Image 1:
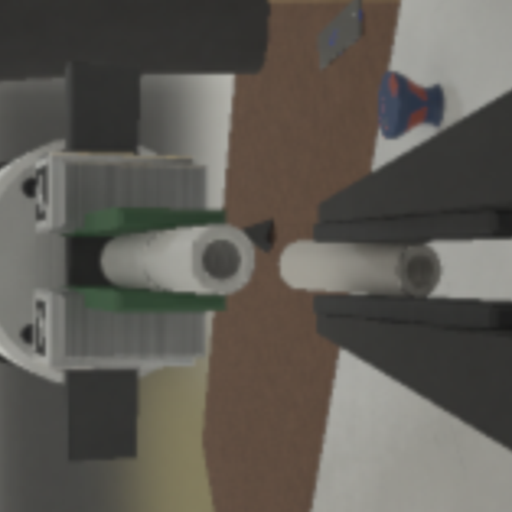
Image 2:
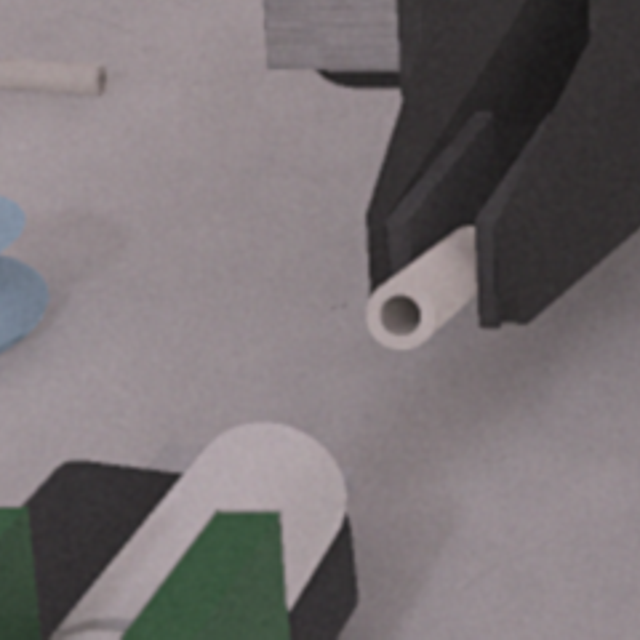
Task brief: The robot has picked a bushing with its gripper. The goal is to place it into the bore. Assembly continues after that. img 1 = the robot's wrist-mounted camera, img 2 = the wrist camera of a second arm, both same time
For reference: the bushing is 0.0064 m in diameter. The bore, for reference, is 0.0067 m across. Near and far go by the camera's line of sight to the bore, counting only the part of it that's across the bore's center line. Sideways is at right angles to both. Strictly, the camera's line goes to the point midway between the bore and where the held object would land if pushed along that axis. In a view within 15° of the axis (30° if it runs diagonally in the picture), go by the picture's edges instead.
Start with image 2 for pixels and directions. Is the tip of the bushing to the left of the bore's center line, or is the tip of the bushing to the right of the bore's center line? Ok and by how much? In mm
0.4 mm right

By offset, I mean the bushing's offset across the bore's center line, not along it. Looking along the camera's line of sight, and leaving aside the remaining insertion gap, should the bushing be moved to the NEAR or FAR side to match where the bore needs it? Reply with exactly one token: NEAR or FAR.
FAR

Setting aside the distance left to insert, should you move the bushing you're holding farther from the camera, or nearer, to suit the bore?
Farther

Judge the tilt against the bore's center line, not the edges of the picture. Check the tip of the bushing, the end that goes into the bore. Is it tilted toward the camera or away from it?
Toward the camera

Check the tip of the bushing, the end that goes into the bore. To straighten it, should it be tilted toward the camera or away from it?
Away from it

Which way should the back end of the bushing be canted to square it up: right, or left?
It should be canted left.

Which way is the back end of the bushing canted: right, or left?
It's canted right.

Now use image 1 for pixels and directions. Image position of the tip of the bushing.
(299, 265)

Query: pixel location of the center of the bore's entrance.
(223, 259)

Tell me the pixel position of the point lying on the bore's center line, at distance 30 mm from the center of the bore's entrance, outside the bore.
(297, 258)

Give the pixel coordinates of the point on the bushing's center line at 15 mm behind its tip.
(365, 268)

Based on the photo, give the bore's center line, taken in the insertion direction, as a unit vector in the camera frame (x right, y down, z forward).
[-0.30, 0.01, 0.95]

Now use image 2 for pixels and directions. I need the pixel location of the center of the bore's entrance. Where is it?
(270, 491)

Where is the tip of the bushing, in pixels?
(400, 315)

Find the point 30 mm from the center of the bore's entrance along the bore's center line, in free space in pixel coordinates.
(382, 334)

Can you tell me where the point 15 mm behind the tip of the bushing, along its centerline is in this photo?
(445, 279)

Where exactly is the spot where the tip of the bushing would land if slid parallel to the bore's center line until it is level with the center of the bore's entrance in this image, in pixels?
(283, 482)

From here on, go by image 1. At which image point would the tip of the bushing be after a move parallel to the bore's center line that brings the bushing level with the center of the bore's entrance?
(218, 265)

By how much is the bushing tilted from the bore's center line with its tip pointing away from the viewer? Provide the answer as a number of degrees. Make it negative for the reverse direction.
-8
